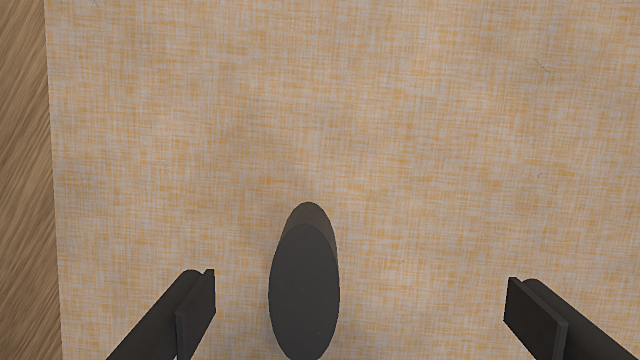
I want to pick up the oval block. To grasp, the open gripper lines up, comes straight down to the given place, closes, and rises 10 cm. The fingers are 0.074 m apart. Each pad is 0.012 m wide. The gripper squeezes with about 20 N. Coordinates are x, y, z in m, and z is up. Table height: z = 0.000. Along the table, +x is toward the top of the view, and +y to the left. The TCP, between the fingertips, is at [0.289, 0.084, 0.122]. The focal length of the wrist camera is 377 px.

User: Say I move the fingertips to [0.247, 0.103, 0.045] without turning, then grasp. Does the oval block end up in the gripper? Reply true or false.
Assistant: false

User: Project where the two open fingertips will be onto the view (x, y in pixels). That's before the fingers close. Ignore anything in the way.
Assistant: [227, 296] and [382, 300]
